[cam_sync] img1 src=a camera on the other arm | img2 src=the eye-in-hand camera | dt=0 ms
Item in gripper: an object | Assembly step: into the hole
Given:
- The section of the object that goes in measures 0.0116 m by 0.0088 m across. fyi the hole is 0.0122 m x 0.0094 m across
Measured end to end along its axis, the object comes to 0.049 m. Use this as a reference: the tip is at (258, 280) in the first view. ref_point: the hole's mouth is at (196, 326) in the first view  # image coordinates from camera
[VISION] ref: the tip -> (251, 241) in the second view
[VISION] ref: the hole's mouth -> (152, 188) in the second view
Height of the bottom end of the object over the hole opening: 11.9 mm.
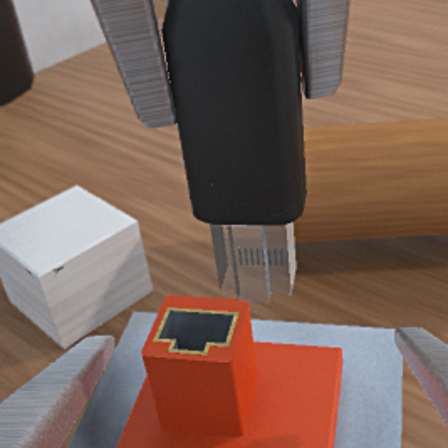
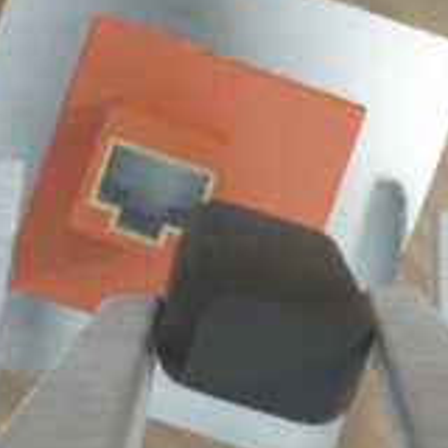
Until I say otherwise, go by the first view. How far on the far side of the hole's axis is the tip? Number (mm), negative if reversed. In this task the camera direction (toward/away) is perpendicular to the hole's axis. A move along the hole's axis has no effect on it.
-4.2
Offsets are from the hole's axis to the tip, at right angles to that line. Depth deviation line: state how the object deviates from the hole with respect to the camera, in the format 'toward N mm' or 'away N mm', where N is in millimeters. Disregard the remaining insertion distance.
toward 4.2 mm
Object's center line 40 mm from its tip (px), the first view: (232, 45)
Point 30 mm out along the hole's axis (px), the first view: (169, 184)
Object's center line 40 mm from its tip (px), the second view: (264, 328)
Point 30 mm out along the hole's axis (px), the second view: (139, 231)
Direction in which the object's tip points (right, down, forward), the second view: [-0.05, -0.04, 1.00]
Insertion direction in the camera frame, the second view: [-0.05, -0.04, 1.00]
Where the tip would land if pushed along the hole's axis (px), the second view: (248, 224)
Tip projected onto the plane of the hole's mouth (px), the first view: (264, 332)
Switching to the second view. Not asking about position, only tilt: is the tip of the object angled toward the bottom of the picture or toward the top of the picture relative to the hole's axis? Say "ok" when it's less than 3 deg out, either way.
ok
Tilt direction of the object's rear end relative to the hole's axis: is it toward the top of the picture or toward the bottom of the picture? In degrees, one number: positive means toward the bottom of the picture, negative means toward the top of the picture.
0
